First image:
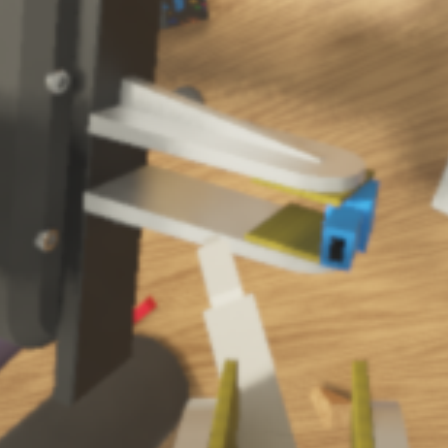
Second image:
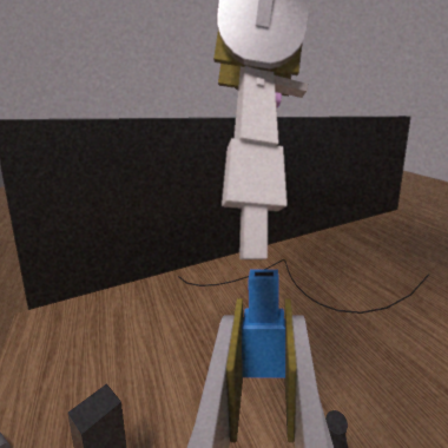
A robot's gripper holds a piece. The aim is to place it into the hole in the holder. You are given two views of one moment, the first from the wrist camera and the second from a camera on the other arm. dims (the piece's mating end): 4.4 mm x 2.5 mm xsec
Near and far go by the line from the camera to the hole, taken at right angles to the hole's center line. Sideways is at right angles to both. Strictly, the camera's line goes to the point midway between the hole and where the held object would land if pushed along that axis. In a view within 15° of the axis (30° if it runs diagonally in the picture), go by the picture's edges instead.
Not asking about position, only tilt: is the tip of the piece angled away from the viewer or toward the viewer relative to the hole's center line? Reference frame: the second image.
Toward
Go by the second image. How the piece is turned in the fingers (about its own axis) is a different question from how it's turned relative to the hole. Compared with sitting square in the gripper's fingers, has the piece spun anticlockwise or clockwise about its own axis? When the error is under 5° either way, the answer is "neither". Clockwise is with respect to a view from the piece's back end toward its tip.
Anticlockwise
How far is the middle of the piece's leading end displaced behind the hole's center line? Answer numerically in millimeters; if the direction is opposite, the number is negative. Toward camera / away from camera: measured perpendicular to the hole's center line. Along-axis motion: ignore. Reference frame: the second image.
-18.5
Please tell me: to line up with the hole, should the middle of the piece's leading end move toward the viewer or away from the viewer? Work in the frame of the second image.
Away
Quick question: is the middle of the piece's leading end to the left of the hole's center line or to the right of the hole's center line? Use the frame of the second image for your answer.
Left
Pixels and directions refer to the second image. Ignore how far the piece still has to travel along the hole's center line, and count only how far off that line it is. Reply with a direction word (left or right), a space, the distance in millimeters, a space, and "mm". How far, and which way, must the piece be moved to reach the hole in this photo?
right 2.2 mm
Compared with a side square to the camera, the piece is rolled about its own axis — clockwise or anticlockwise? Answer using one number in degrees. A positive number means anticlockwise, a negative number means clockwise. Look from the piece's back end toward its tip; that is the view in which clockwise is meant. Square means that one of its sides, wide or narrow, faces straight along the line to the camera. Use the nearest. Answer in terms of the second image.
+17
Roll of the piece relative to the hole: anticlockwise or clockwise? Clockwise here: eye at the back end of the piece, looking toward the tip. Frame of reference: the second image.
Anticlockwise
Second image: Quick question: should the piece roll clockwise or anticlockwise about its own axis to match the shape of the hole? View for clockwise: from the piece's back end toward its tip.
Clockwise
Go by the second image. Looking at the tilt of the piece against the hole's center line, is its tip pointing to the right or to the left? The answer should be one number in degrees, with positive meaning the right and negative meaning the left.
-1
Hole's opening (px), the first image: (336, 249)
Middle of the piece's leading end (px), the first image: (213, 248)
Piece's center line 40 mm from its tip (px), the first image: (260, 420)
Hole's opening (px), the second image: (263, 274)
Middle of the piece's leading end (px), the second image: (253, 258)
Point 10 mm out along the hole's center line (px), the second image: (263, 234)
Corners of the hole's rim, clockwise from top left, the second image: (254, 271), (273, 271), (273, 276), (254, 276)
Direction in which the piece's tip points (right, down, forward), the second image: [0.01, 0.92, -0.40]
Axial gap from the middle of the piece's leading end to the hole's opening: 11.2 mm
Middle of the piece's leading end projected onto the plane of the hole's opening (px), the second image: (253, 318)
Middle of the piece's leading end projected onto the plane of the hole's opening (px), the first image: (235, 220)
